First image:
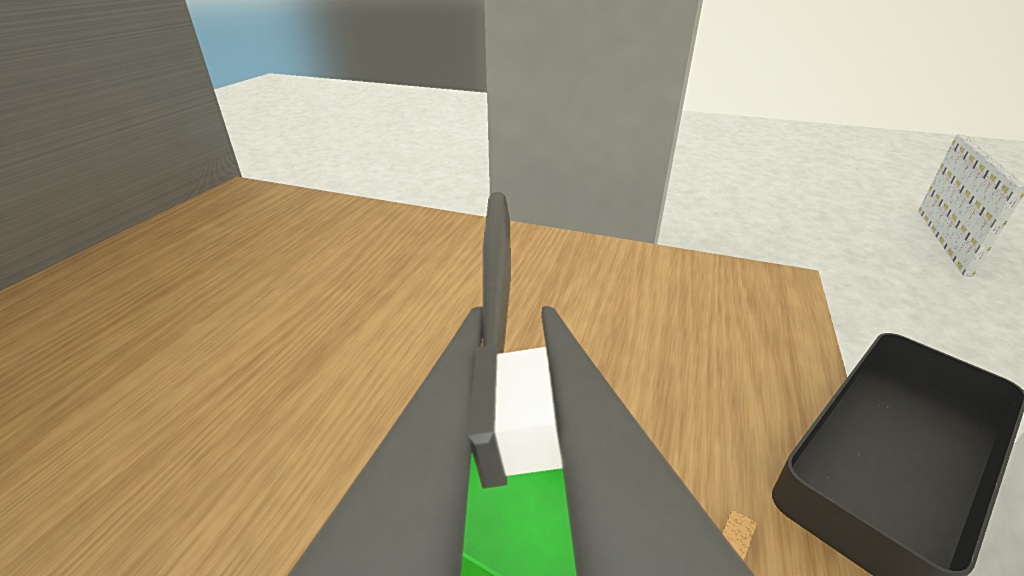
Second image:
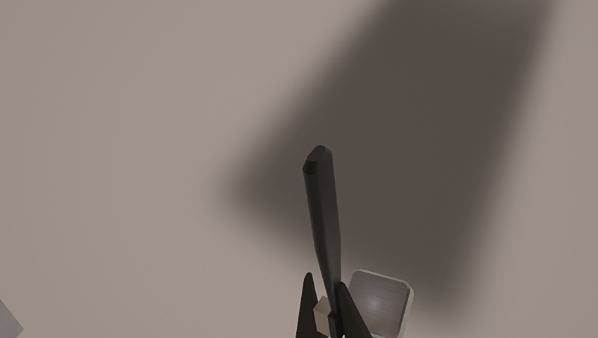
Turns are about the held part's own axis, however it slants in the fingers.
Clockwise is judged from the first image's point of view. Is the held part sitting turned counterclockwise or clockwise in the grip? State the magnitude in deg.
9.9° counterclockwise
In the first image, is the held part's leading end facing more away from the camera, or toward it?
away
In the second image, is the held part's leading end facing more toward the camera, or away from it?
toward
